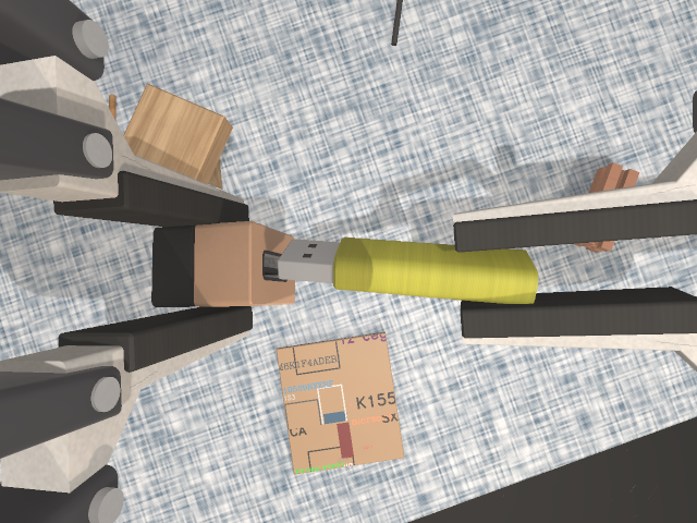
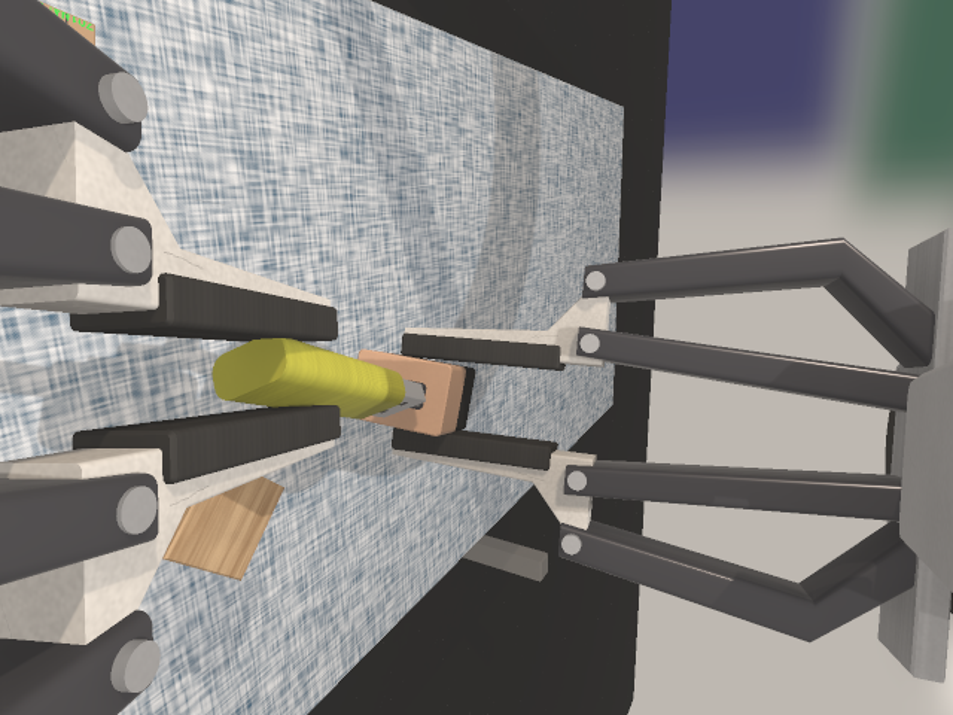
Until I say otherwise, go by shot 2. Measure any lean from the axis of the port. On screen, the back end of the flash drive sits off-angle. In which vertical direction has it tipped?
Up
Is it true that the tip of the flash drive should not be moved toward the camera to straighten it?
Yes
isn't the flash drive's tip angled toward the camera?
yes
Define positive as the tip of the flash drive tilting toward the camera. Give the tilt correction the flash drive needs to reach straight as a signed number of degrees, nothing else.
-6
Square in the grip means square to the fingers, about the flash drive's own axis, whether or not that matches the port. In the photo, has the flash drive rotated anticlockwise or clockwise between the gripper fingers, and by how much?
It has rotated 19° anticlockwise between the fingers.
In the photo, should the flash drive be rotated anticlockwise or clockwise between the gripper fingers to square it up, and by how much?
It should be rotated 19° clockwise between the fingers.
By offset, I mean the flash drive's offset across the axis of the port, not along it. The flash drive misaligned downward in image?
Yes
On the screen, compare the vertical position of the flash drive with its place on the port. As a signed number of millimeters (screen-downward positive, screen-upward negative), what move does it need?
-2.3 mm
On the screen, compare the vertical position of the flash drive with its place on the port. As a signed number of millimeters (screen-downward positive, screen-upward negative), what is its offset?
+2.3 mm
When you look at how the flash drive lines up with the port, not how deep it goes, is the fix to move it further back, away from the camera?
Yes
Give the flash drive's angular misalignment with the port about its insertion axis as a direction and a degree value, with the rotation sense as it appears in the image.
anticlockwise 30 deg
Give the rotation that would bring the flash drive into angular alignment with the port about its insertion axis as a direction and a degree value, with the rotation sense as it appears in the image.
clockwise 30 deg
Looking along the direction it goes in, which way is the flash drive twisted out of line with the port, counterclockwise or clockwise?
It's twisted 30° counterclockwise out of line.
